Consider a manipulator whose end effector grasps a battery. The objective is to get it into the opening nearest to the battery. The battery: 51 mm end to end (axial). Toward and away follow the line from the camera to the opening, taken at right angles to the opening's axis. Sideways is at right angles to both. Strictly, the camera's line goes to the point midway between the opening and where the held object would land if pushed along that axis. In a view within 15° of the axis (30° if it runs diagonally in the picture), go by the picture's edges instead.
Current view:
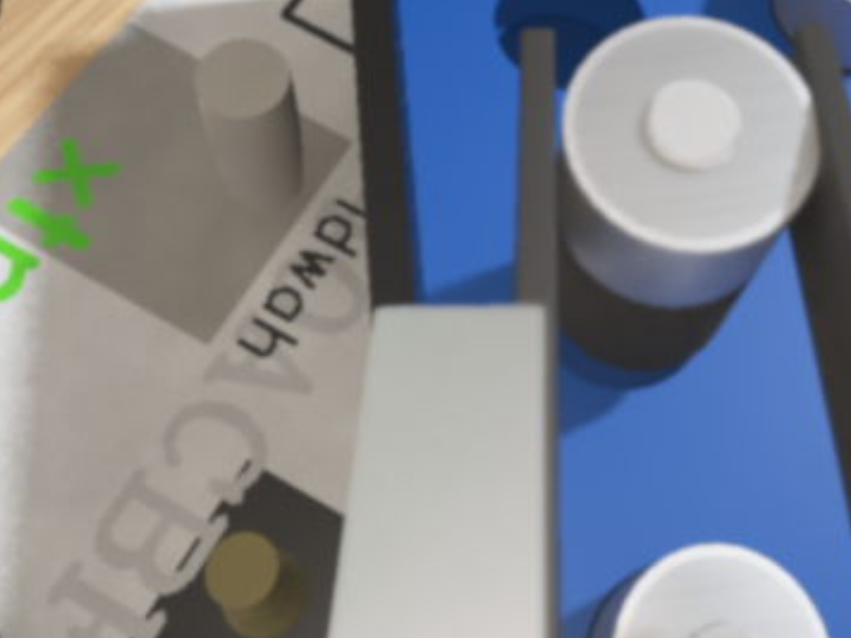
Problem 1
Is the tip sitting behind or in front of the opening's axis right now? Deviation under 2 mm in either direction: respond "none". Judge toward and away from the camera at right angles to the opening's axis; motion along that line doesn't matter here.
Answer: none
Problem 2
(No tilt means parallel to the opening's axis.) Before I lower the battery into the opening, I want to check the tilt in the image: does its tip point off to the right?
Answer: Yes
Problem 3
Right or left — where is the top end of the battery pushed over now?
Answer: It is pushed over to the left.
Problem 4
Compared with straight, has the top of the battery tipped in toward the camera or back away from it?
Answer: It has tipped 5 degrees in toward the camera.
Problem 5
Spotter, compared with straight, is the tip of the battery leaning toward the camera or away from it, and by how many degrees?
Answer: Away from the camera, 5°
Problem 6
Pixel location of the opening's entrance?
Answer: [620, 301]
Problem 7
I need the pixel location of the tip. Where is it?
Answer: [637, 279]
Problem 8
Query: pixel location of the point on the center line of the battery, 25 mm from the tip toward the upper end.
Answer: [660, 216]
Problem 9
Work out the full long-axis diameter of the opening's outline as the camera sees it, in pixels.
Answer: 179
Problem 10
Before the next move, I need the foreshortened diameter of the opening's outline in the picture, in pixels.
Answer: 166
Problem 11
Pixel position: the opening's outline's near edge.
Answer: [577, 377]
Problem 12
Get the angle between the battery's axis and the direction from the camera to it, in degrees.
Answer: 19
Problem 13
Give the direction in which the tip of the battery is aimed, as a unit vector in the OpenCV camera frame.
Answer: [-0.05, 0.45, 0.89]
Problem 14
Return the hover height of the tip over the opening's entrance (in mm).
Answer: 13
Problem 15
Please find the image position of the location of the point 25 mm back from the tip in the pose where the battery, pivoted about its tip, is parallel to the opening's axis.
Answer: [677, 207]
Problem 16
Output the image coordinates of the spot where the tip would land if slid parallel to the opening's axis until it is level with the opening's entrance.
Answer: [621, 308]
